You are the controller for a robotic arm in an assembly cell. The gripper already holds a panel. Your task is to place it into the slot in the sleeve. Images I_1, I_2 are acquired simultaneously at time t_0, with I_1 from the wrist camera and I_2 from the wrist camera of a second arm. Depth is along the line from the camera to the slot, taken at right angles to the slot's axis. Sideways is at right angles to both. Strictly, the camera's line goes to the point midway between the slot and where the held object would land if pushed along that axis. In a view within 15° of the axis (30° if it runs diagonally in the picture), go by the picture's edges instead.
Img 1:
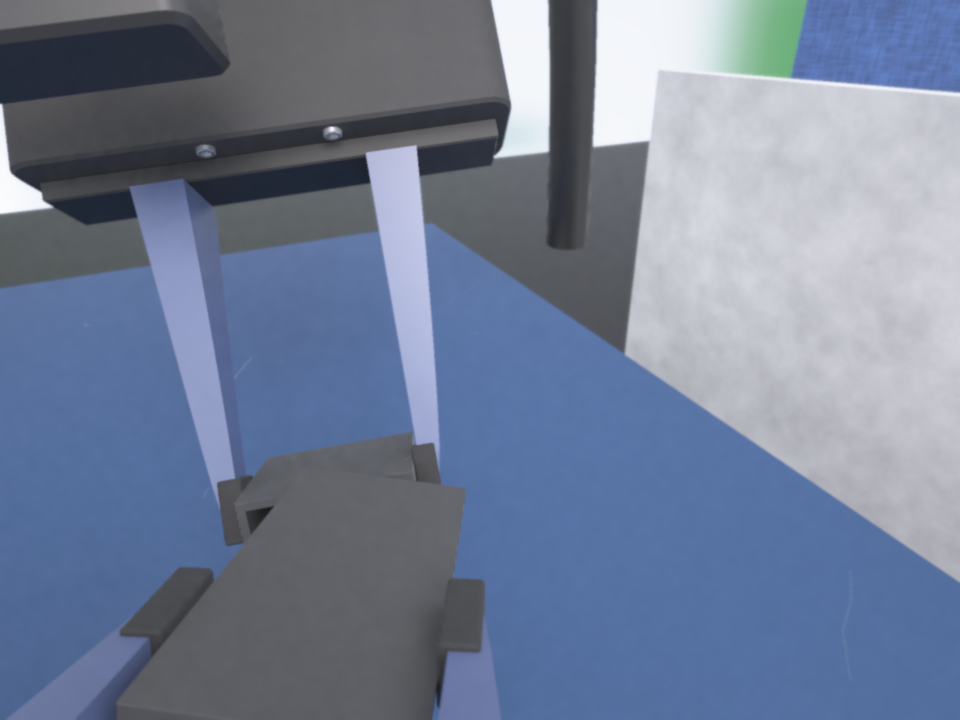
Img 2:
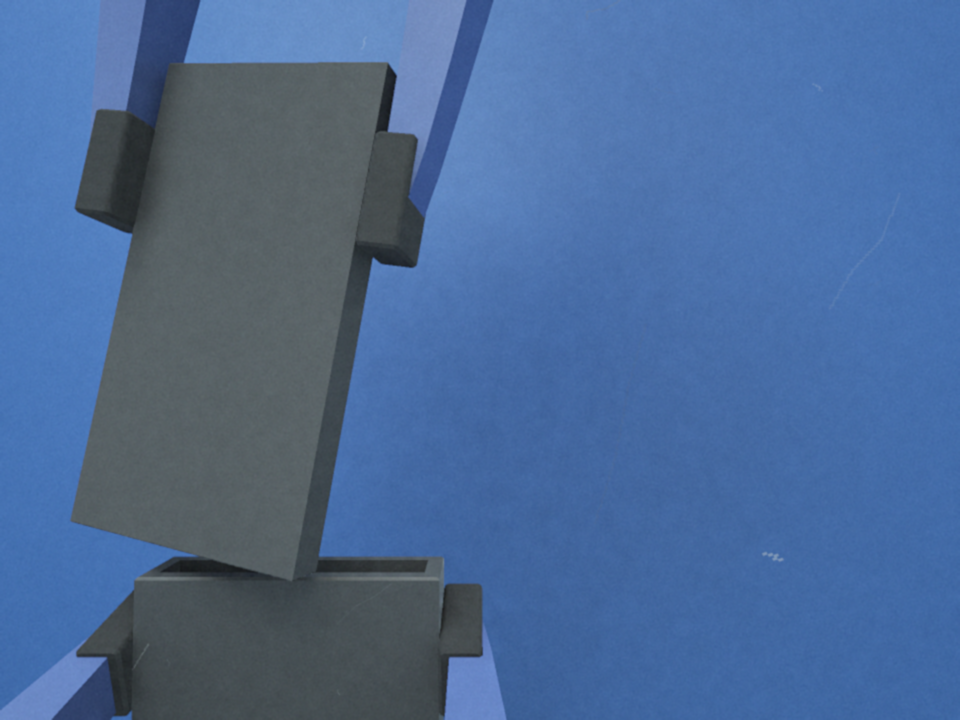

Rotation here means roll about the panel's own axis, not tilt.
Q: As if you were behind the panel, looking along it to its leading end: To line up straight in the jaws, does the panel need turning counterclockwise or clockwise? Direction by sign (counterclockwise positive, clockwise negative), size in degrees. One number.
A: 6
